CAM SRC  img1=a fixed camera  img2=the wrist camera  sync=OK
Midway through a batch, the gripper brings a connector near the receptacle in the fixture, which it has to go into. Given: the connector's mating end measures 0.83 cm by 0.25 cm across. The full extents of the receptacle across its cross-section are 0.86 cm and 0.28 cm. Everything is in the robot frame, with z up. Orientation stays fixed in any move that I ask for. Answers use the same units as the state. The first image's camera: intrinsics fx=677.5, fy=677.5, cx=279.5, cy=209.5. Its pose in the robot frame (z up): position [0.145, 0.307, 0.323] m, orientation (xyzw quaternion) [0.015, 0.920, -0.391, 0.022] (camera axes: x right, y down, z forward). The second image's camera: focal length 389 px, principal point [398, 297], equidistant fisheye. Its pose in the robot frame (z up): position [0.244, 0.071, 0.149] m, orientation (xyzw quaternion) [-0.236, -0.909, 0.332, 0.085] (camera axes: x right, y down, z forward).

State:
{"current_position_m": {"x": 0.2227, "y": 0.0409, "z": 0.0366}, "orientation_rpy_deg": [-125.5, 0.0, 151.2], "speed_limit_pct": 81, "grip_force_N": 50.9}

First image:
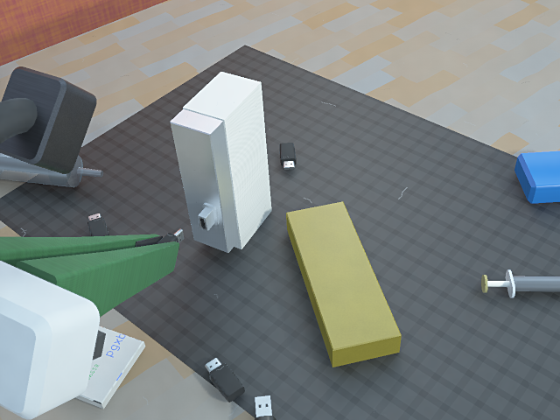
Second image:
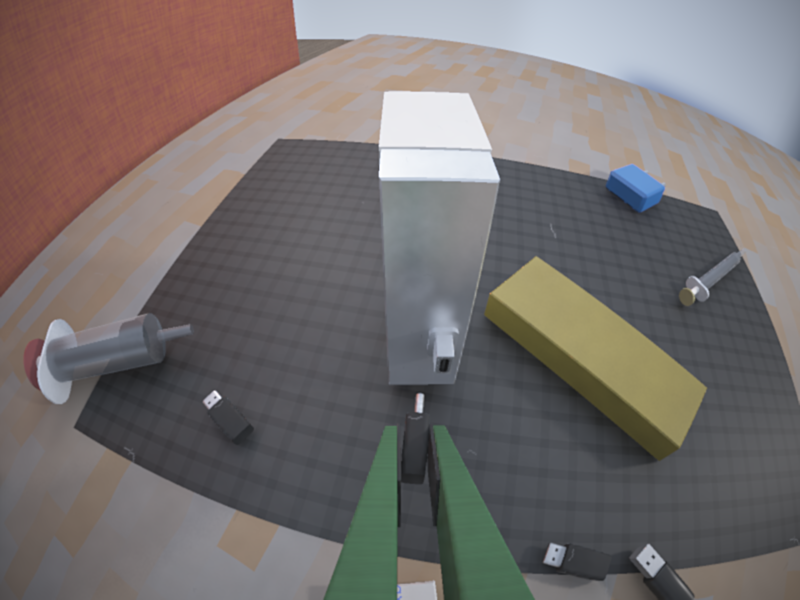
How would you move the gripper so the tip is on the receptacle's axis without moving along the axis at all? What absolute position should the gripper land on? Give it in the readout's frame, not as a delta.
{"x": 0.2158, "y": 0.0448, "z": 0.0389}
